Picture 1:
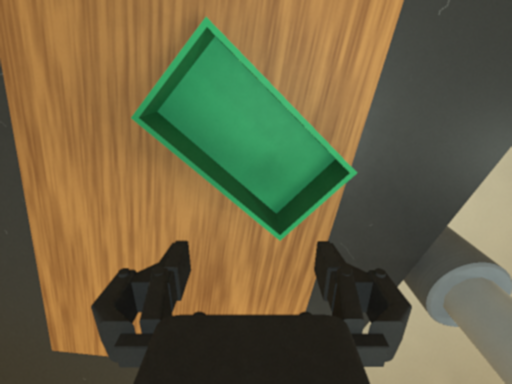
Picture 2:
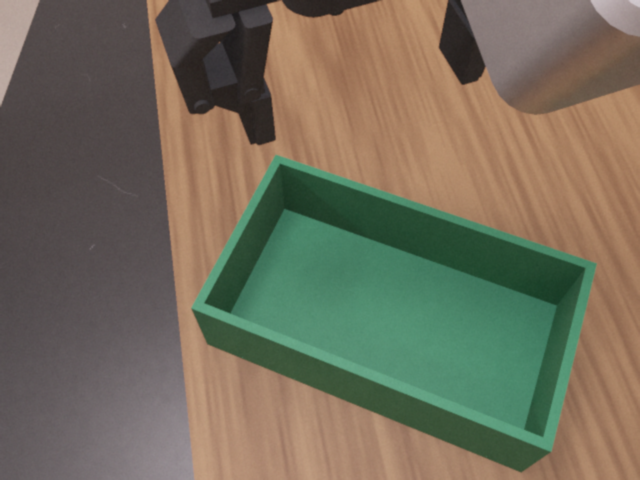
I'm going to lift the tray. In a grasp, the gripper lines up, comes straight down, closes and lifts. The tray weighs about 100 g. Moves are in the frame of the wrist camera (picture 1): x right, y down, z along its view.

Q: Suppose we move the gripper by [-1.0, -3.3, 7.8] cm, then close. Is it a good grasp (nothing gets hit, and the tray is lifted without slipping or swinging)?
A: Yes.
